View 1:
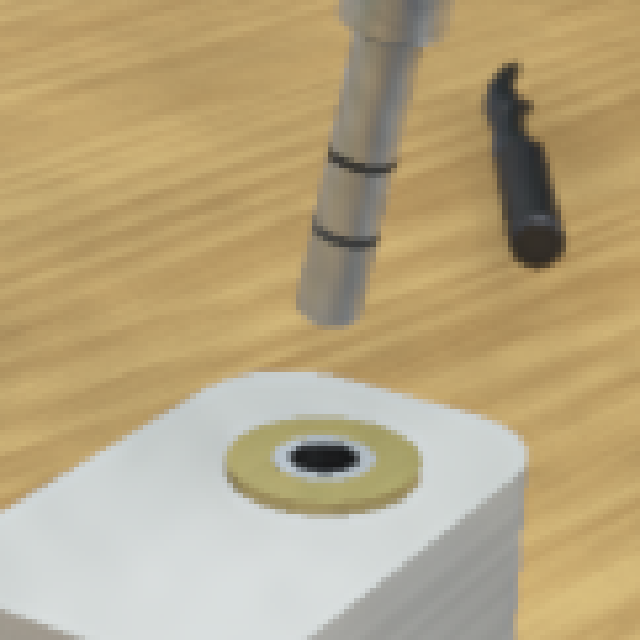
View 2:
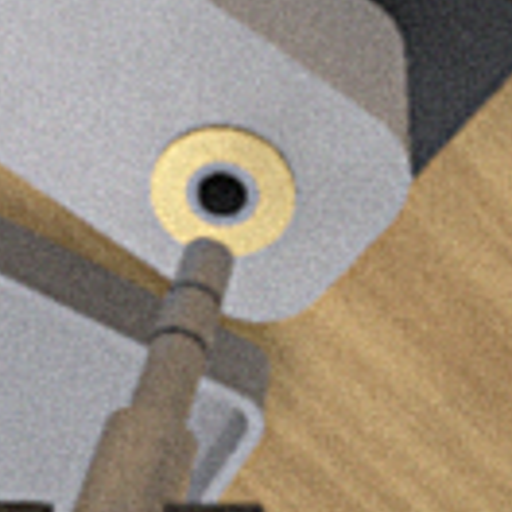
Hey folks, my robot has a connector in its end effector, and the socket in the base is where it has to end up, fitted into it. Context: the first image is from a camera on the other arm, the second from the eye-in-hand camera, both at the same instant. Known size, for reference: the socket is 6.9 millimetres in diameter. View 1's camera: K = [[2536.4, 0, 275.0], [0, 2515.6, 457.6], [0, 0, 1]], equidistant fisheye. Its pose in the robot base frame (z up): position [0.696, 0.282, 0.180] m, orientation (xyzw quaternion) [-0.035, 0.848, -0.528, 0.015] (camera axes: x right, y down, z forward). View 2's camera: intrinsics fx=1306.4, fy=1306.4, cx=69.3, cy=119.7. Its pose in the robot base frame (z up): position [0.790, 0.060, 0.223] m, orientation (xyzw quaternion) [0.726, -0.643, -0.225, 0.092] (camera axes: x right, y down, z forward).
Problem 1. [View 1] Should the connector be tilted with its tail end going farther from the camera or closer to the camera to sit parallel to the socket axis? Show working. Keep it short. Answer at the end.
If it were straight, the connector would be seen about 67° from end-on
It's seen about 63° from end-on
Its tail end leans 67 - 63 = 4° closer to the camera, so its tip points farther from the camera
Answer: farther
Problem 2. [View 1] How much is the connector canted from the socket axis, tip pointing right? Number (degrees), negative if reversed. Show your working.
Tip at (326, 316)
30 mm back along its center line: (391, 23)
If it were straight, that would be at (332, 8)
The difference has a component of 58.8 px right
At about 11.36 px/mm, that's 58.8 / 11.36 = 5.2 mm
Its tail end leans asin(5.2 / 30) = 10° that way, so its tip points left
Answer: -10
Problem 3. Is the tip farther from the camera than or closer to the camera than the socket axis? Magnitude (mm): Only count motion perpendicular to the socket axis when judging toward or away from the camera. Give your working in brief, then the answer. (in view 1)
View 1: tip at (326, 316), socket at (323, 458)
View 2: tip at (210, 252), socket at (222, 194)
Let g be the gap along the axis, d the offset away from view 1's camera, and s the offset to the right in view 1
s ≈ 0.0 mm
In view 1 it looks 13.2 mm out along the axis: 0.9 g + 0.44 d = 13.2
In view 2 it looks 0.2 mm across the axis (right is positive): 0.99 d + 0.11 s = 0.2
Solving: g = 14.6 mm, d = 0.2 mm
Answer: 0.2 mm farther
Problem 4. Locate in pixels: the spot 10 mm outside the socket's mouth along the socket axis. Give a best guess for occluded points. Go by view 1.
(325, 362)
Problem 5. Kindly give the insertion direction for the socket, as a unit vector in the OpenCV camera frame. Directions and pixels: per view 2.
[0.21, -0.42, 0.88]
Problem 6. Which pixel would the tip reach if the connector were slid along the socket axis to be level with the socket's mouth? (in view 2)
(223, 194)
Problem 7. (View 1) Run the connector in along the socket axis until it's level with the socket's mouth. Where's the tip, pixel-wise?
(323, 457)
